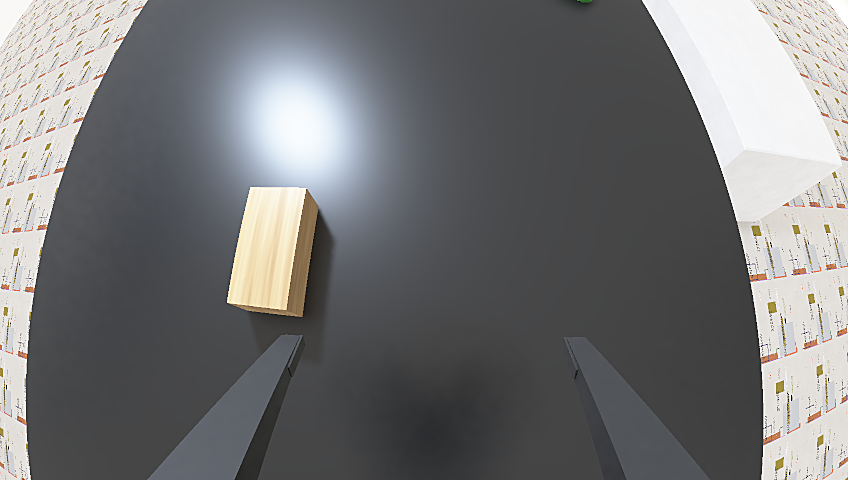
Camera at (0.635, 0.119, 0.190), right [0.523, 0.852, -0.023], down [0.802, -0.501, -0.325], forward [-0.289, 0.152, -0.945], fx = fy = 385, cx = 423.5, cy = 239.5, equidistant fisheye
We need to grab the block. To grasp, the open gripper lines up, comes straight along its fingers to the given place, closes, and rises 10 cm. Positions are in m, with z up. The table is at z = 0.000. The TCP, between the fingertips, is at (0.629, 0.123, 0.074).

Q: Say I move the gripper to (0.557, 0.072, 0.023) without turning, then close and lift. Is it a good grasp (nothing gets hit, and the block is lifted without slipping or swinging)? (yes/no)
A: yes

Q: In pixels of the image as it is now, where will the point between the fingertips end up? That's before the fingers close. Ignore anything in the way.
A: (265, 272)

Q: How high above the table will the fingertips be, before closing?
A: 0.023 m

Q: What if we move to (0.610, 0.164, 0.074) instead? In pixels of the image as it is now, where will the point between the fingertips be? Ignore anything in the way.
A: (510, 225)

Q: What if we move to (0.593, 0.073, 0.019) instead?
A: (299, 339)
